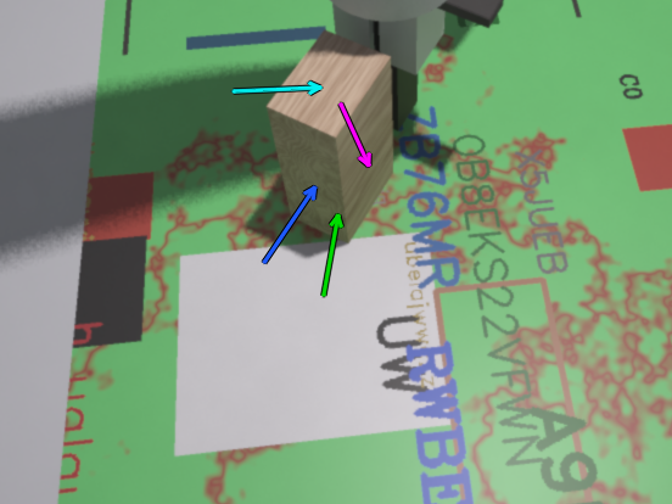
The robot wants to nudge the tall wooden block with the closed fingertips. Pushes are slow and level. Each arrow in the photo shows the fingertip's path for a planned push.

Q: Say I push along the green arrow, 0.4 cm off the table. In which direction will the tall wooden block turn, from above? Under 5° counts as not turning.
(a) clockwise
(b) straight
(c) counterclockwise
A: b
